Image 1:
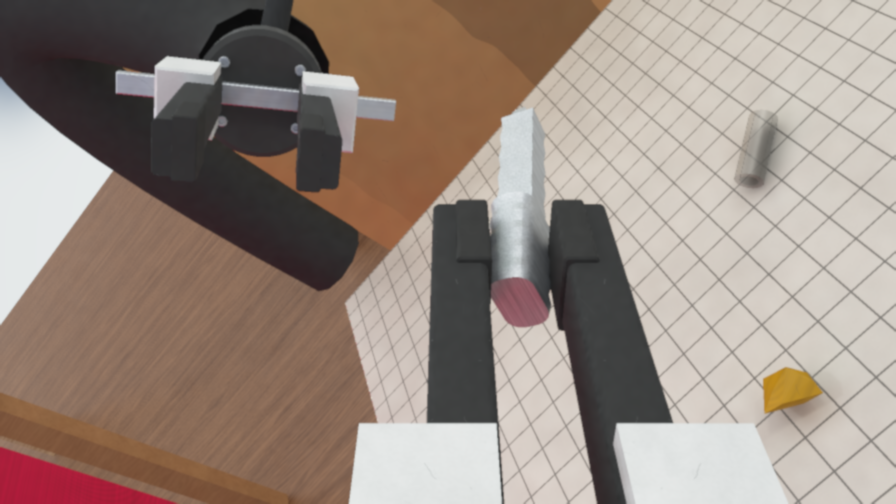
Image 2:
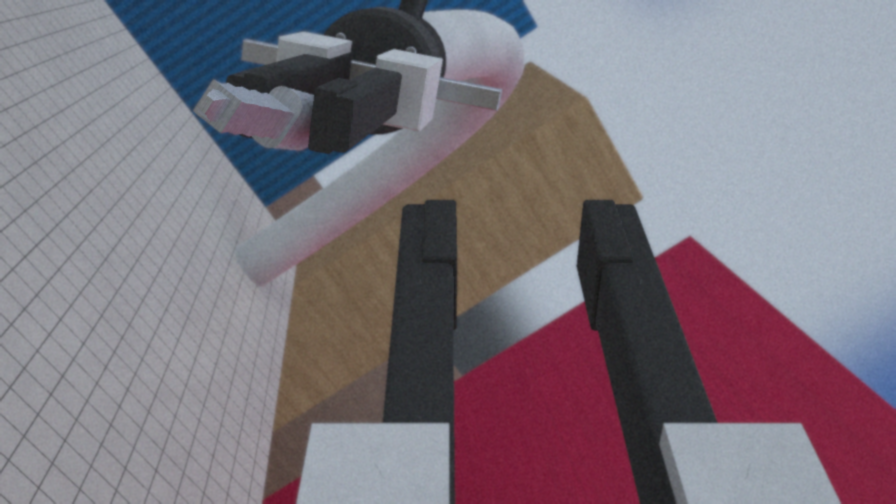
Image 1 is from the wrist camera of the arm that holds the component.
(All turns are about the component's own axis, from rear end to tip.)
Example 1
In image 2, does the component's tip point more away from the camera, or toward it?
Toward
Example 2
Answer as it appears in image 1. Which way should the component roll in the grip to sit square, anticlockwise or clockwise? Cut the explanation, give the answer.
Clockwise
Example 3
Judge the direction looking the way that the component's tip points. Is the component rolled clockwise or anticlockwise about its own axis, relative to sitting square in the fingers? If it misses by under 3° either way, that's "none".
Anticlockwise
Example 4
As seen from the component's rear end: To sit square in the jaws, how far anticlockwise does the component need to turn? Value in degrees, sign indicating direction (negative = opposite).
-25
